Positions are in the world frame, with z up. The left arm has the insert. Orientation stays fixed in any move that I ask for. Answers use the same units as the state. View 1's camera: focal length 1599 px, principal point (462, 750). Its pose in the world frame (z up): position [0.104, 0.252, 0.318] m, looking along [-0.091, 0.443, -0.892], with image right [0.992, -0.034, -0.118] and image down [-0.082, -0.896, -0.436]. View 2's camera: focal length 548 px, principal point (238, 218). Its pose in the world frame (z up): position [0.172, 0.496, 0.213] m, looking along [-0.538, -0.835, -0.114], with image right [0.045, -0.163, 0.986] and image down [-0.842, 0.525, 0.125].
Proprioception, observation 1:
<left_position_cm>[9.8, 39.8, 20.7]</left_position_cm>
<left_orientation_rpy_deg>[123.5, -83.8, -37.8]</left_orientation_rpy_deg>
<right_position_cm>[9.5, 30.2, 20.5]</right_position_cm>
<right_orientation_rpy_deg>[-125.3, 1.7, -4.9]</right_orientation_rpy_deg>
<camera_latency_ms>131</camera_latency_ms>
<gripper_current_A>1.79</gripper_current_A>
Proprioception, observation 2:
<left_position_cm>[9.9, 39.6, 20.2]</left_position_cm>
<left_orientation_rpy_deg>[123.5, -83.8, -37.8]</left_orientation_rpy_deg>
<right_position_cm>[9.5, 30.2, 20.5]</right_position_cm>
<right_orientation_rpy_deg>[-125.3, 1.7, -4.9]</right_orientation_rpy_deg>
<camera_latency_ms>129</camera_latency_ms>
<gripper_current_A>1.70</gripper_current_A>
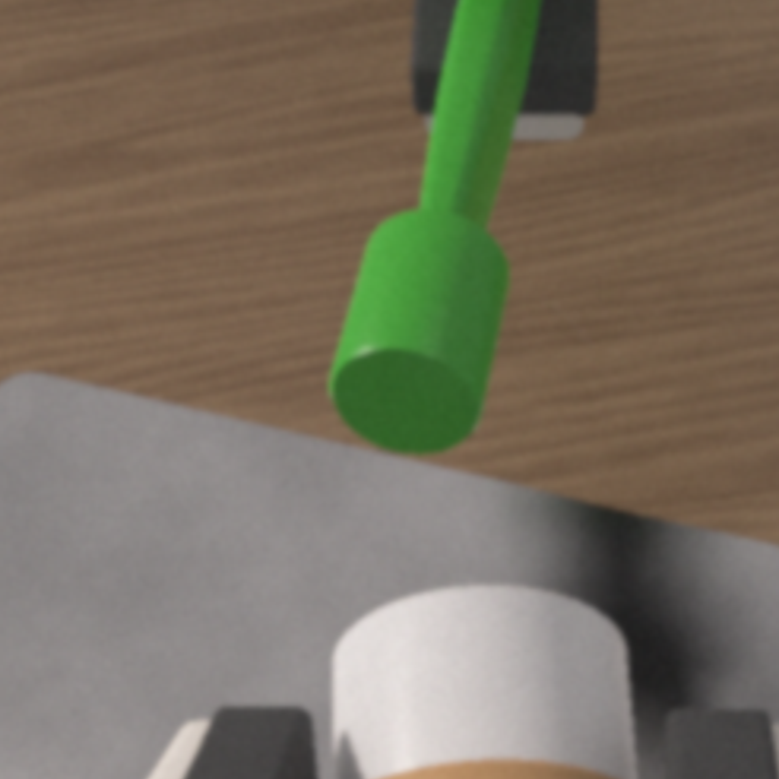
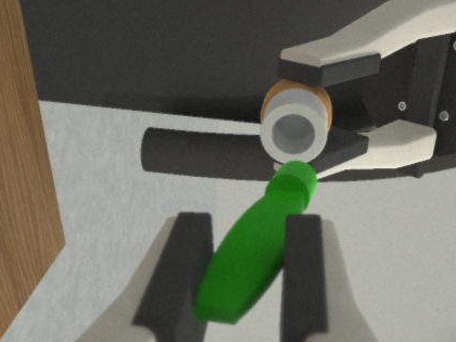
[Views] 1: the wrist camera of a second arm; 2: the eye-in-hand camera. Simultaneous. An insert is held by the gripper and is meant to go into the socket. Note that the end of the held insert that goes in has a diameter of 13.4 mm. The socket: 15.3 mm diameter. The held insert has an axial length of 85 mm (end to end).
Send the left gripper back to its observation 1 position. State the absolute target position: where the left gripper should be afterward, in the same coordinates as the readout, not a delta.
[9.8, 39.8, 20.7]
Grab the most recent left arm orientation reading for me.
[123.5, -83.8, -37.8]
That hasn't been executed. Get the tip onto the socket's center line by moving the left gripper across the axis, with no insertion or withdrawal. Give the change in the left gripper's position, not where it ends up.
[0.5, 0.0, -0.3]
